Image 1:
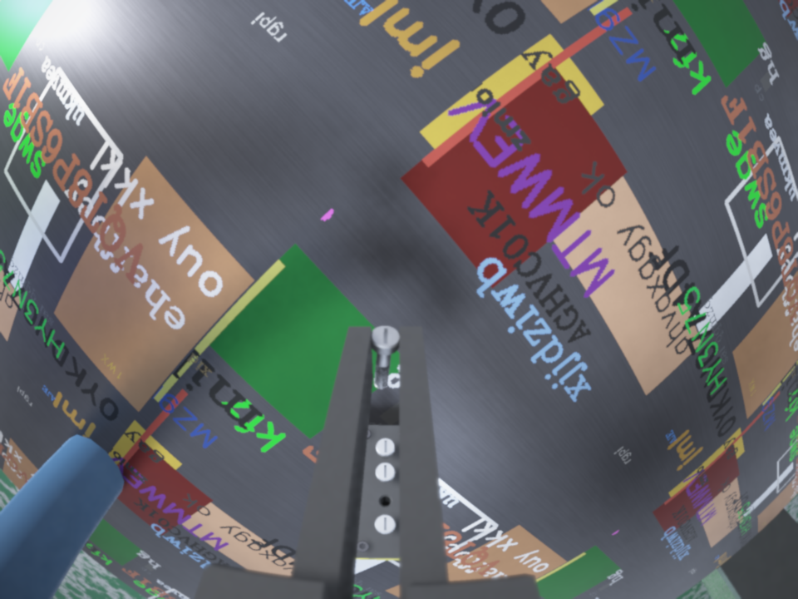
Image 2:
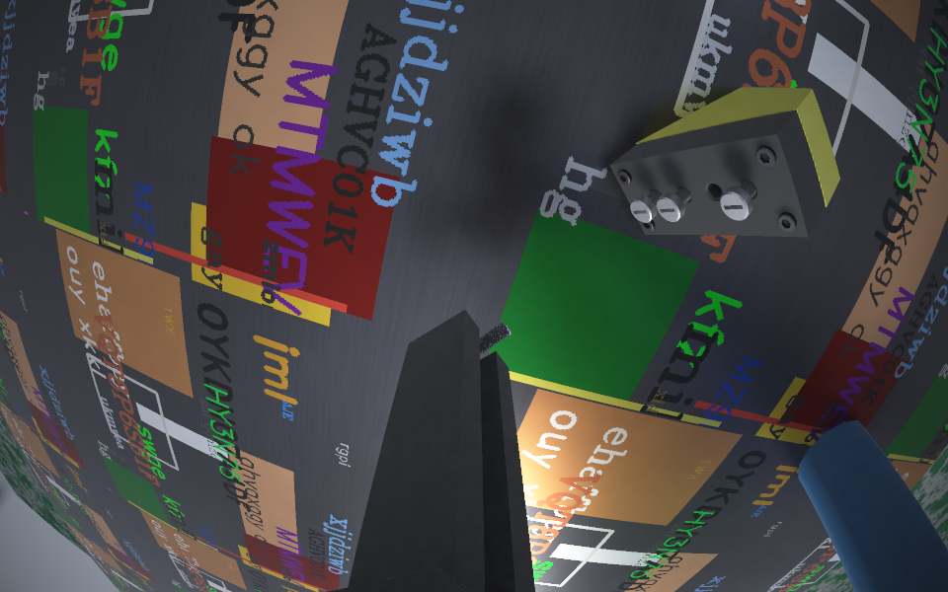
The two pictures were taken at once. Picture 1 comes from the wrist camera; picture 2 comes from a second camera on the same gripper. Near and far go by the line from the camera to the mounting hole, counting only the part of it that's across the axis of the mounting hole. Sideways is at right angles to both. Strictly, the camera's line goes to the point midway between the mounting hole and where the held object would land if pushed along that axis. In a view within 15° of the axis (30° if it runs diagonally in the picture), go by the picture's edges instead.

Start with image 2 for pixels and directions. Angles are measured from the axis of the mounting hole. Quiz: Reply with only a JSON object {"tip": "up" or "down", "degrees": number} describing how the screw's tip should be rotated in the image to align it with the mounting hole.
{"tip": "up", "degrees": 7}
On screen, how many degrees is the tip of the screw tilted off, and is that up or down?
7°, down
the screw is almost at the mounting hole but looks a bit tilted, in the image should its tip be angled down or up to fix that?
its tip should be angled up.
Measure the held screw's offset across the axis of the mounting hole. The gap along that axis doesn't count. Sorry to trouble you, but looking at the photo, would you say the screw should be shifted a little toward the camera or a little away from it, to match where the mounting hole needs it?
toward
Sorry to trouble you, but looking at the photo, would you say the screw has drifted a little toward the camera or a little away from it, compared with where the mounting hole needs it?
away
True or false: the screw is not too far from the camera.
False
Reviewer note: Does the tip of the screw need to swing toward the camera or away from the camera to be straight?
The tip needs to swing 4° away from the camera.
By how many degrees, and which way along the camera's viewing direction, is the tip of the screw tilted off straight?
4° toward the camera
